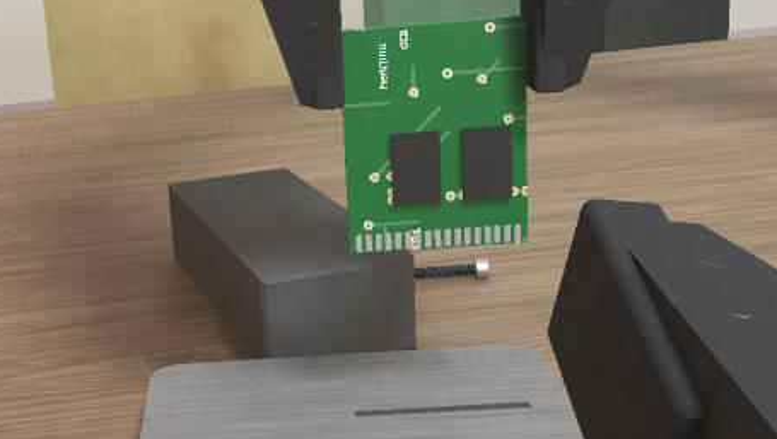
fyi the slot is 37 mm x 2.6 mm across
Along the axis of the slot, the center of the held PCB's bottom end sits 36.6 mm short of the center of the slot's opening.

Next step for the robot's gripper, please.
It's lined up and straight, so slide it straight in.
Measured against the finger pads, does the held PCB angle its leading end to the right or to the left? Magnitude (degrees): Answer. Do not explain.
0°
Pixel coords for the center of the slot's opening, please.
(441, 409)
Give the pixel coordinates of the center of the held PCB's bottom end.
(437, 247)
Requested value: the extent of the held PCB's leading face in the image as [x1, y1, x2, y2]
[349, 240, 527, 254]
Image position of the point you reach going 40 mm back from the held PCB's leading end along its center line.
(432, 53)
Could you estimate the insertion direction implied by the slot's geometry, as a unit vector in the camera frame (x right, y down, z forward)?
[0.09, 0.96, 0.27]
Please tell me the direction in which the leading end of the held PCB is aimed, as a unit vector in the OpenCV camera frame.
[0.09, 0.96, 0.27]
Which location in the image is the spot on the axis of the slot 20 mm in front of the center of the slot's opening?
(439, 322)
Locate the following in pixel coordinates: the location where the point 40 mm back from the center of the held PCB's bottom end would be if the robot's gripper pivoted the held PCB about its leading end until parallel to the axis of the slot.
(432, 53)
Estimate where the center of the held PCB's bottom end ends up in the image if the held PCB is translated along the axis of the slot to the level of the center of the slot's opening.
(442, 409)
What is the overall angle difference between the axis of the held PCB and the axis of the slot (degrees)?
0°
